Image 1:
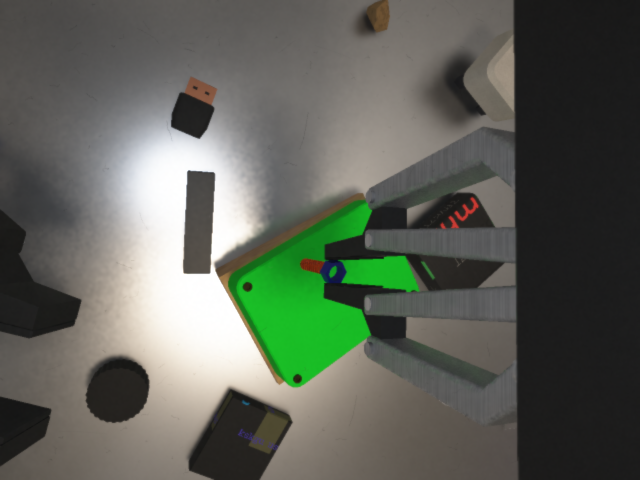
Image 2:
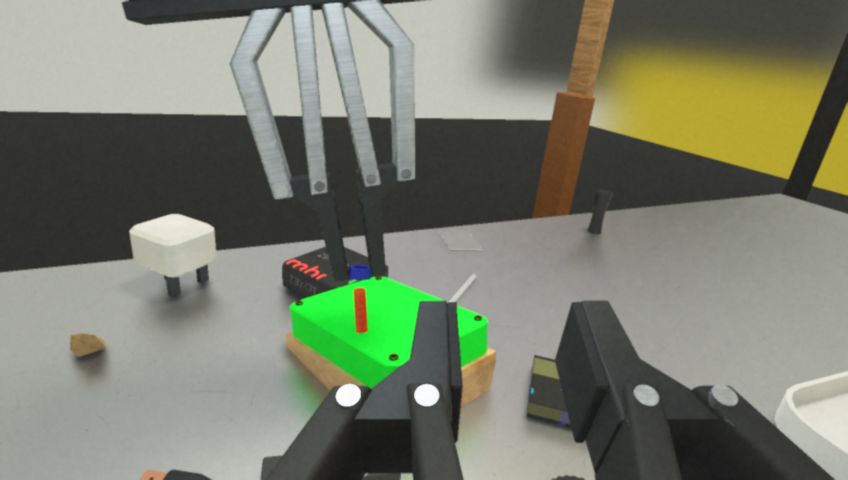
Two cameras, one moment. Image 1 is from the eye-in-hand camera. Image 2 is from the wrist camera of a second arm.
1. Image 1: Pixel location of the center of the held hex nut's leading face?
x=330, y=270

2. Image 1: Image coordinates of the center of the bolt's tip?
x=324, y=268

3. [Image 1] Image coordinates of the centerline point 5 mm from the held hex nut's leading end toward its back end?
x=336, y=273

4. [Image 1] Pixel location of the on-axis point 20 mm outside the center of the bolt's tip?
x=345, y=273

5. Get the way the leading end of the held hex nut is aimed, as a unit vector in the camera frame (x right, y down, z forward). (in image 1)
[-0.49, -0.20, 0.85]

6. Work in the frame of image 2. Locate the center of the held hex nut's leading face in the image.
x=359, y=277

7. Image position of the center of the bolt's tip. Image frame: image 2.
x=359, y=289

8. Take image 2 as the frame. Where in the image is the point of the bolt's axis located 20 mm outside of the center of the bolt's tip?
x=357, y=248

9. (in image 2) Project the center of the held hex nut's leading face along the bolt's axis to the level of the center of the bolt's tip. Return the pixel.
x=360, y=289

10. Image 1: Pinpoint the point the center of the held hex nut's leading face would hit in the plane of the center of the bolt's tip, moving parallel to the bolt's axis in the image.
x=324, y=269

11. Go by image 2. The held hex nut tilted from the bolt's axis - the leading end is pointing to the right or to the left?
left

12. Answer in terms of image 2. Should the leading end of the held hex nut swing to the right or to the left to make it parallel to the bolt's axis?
right
